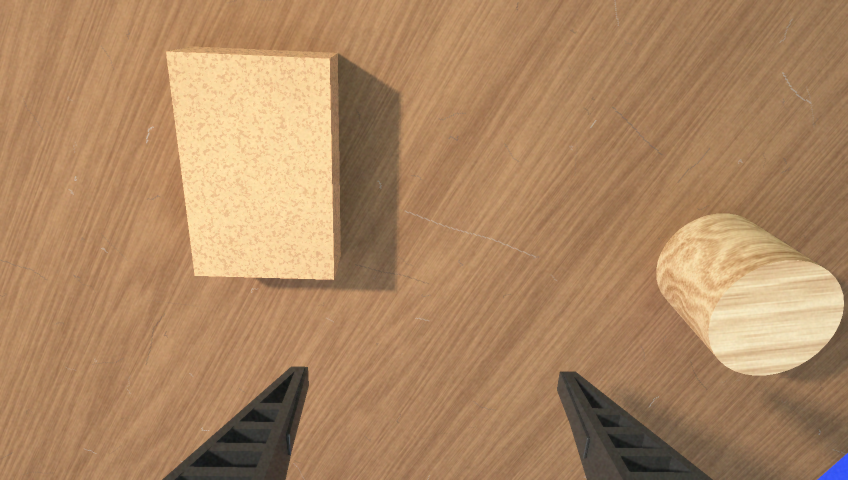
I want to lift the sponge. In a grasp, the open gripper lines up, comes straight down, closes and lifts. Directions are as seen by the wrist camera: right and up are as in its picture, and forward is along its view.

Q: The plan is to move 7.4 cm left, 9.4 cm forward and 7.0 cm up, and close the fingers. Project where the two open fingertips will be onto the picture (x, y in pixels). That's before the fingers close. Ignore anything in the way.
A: [184, 166] and [341, 171]

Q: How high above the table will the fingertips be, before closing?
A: 1.1 cm

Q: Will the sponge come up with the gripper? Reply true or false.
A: true

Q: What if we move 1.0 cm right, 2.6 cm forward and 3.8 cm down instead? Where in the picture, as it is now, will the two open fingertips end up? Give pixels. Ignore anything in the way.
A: [357, 473] and [570, 476]

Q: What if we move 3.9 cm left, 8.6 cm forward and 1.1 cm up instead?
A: [259, 301] and [420, 305]

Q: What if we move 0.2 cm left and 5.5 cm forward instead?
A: [334, 340] and [518, 343]

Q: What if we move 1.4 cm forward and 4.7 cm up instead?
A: [318, 206] and [547, 213]
